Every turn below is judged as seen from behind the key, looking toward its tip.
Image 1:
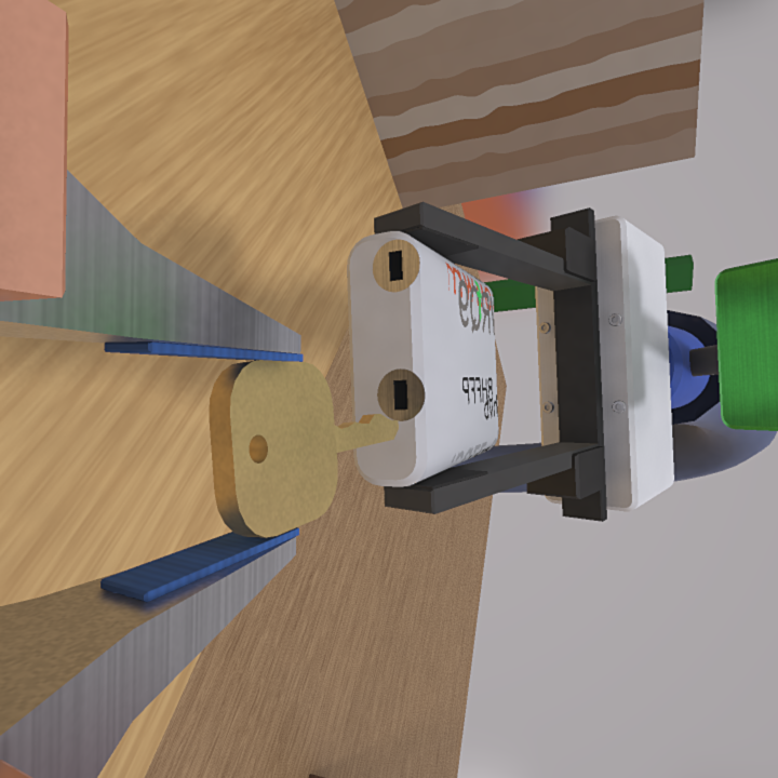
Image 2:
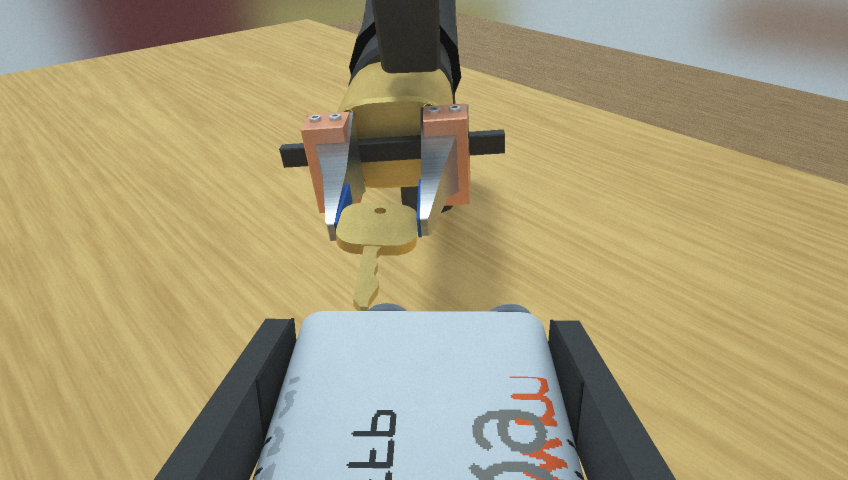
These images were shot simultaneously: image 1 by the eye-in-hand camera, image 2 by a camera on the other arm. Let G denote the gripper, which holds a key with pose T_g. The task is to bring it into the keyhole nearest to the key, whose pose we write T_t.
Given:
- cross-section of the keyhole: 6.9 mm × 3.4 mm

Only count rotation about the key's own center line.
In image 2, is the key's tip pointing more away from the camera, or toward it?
toward
